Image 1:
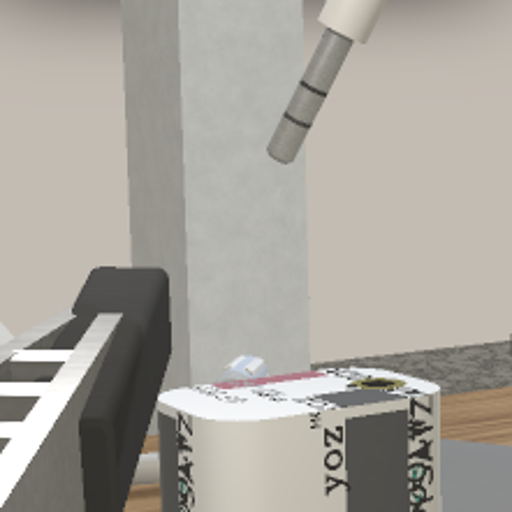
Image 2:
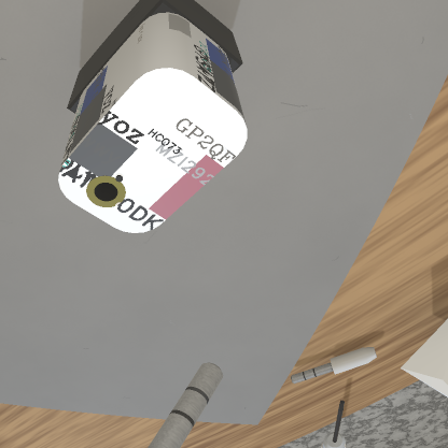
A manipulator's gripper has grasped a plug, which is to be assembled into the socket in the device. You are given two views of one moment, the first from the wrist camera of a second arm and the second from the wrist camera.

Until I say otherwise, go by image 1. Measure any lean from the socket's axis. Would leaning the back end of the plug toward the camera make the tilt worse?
Yes

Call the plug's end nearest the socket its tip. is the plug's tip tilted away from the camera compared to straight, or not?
yes

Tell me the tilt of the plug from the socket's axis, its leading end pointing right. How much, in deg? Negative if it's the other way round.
-28

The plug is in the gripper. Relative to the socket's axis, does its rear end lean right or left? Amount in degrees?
28° right

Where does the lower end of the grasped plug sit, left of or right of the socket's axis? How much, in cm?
1.9 cm left

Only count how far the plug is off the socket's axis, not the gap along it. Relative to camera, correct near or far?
Near

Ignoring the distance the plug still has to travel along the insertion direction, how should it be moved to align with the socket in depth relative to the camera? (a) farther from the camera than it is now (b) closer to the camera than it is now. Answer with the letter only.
b
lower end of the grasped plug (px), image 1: (277,159)
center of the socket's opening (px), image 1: (378,383)
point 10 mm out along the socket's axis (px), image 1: (377,332)
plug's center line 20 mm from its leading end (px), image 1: (320,74)
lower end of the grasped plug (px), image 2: (213,368)
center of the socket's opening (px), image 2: (106,191)
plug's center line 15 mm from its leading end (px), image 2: (185,413)
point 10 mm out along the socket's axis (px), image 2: (102,214)
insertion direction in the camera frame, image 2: [0.00, -0.74, 0.68]
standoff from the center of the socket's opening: 4.3 cm
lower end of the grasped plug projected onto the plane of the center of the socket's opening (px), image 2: (204,253)
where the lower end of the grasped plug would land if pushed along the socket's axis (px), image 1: (282,357)
